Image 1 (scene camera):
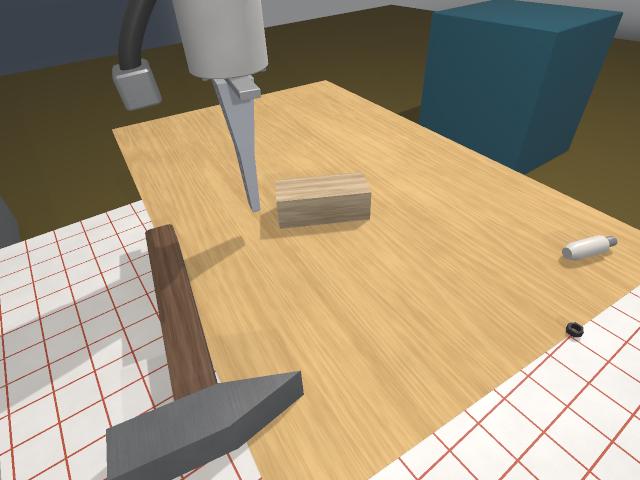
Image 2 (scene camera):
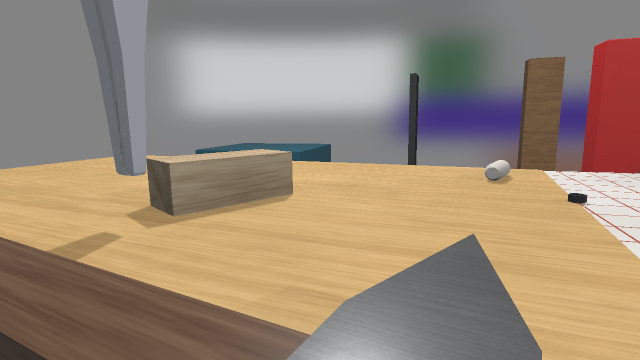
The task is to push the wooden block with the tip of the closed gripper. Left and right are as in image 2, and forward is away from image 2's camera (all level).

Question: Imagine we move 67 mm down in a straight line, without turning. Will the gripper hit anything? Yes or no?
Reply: Yes
